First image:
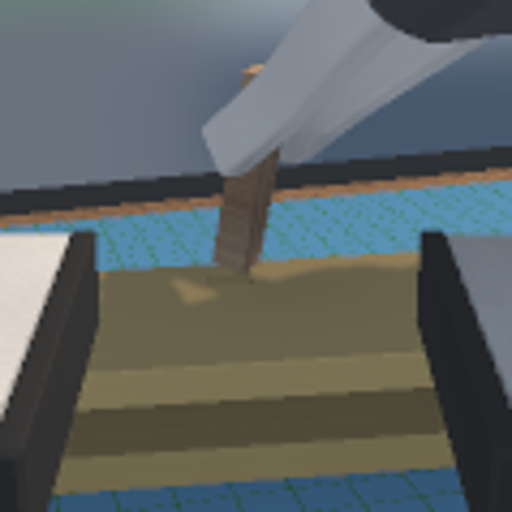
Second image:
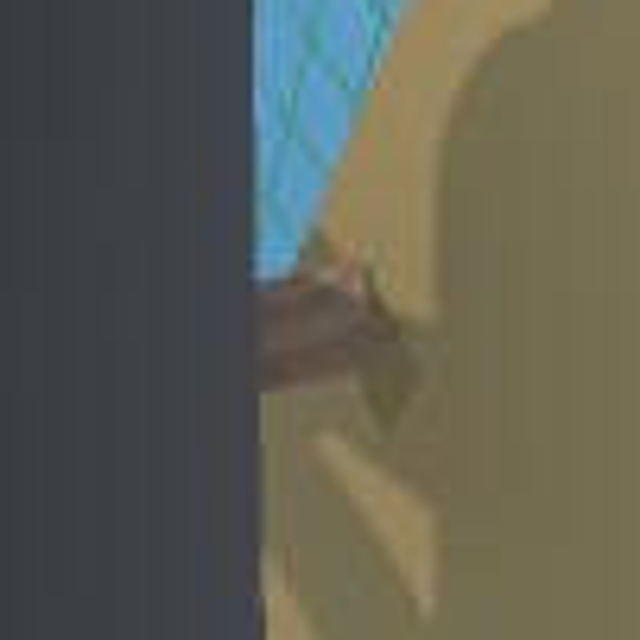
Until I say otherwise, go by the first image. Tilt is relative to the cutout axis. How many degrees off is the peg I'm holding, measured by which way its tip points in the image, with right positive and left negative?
-11.7°

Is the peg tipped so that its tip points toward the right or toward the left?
Its tip points toward the left.

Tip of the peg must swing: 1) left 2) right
2

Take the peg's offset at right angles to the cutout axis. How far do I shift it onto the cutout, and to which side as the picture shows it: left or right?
1 mm to the left

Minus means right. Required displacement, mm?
1 mm

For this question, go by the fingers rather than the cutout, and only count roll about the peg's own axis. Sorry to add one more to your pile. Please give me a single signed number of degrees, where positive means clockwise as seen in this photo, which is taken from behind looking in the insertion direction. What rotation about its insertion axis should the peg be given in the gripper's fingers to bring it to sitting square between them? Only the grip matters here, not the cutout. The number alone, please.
20.3

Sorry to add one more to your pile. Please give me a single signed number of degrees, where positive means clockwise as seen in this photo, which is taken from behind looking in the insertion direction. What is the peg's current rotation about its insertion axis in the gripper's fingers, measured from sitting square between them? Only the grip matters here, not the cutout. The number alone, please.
-20.3

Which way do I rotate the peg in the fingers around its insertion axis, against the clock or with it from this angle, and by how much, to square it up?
With the clock, 20.3°

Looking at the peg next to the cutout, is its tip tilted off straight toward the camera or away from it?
Its tip is tilted off away from the camera.

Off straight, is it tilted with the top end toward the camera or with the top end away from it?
Top toward

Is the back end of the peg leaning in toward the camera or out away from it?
toward

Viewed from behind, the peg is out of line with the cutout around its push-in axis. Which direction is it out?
Clockwise

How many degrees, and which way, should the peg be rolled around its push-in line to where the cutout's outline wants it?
32.7° counterclockwise.

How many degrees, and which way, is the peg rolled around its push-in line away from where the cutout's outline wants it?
32.7° clockwise.

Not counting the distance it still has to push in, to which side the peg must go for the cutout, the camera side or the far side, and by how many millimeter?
To the camera side, 3 mm.
